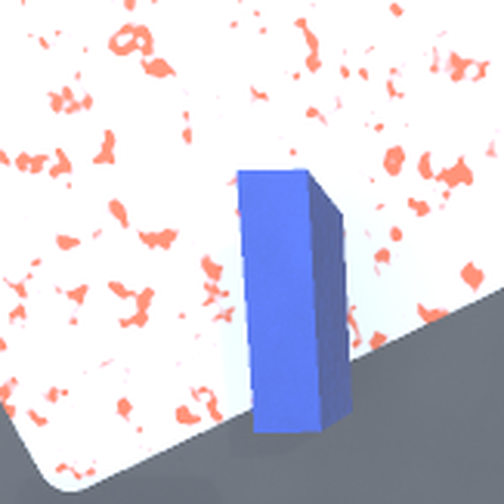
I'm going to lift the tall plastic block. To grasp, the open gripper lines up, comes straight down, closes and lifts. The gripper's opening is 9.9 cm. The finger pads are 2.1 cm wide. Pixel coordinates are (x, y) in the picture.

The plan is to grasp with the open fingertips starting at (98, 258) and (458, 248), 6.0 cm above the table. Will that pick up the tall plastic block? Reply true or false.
true
